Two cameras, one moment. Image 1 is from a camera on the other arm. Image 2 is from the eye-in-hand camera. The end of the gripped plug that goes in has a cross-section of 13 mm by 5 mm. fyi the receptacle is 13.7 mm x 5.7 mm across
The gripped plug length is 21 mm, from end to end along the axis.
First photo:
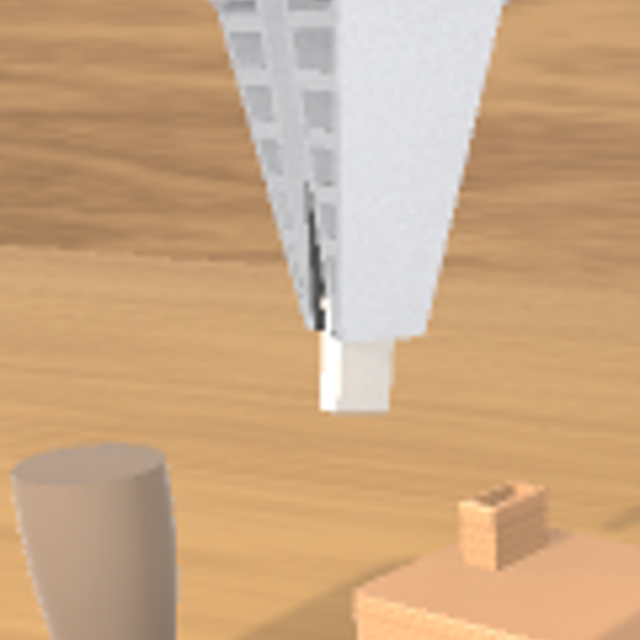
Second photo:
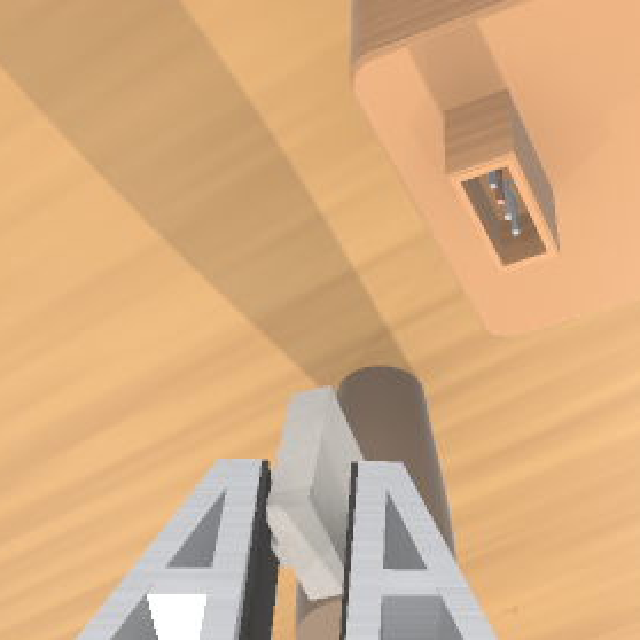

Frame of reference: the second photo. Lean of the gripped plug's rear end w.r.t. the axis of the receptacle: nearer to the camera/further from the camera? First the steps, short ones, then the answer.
If it were straight, the gripped plug would be seen about 49° from end-on
It's seen about 39° from end-on
Its rear end leans 49 - 39 = 10° nearer to the camera, so its tip points further from the camera
=> Nearer

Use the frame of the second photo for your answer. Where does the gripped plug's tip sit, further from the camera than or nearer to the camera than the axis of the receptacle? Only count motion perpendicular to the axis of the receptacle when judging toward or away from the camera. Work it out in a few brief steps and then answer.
The second photo: tip at [330, 429], receptacle at [505, 218]
The first photo: tip at [354, 410], receptacle at [503, 494]
Let g be the gap along the axis, d the offset away from the second photo's camera, and s the offset to the right in the second photo
s ≈ -21.1 mm
In the second photo it looks 23.4 mm out along the axis: 0.64 g + 0.77 d + 0.09 s = 23.4
In the first photo it looks 17.2 mm out along the axis: 0.95 g - 0.14 d - 0.27 s = 17.2
Solving: g = 15.1 mm, d = 20.3 mm
=> Further

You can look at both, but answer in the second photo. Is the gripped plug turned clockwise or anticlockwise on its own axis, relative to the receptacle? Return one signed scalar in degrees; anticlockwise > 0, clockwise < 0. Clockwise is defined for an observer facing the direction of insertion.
-6

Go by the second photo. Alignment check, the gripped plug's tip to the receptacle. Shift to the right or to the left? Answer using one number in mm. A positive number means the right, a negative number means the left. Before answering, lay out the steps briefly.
Tip at [330, 429], receptacle at [505, 218]
Gap along the axis ≈ 15.0 mm
Pushed straight in, it lands at [334, 341]
Its miss has a component of 171.7 px to the left
Scale that way ≈ 8.15 px/mm
Offset = 171.7 / 8.15 = 21.1 mm
=> 21.1

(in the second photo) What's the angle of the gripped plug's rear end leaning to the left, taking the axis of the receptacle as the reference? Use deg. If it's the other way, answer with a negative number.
3

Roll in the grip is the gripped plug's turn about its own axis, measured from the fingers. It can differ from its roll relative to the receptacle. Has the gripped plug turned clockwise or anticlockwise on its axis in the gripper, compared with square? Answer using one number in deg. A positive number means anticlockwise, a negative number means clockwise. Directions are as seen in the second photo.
19
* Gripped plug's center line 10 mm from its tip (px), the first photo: [357, 358]
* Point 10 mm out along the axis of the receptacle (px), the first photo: [501, 444]
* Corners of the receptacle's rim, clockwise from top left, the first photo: [468, 501], [513, 482], [537, 487], [492, 506]
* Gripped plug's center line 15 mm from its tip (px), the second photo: [315, 513]
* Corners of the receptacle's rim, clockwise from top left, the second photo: [460, 182], [507, 166], [547, 251], [503, 266]
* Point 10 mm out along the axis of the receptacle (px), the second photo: [509, 275]
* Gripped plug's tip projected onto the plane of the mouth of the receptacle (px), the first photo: [360, 485]

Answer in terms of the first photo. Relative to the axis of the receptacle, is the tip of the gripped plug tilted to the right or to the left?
Left

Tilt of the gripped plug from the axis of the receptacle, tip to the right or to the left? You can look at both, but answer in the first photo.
Left
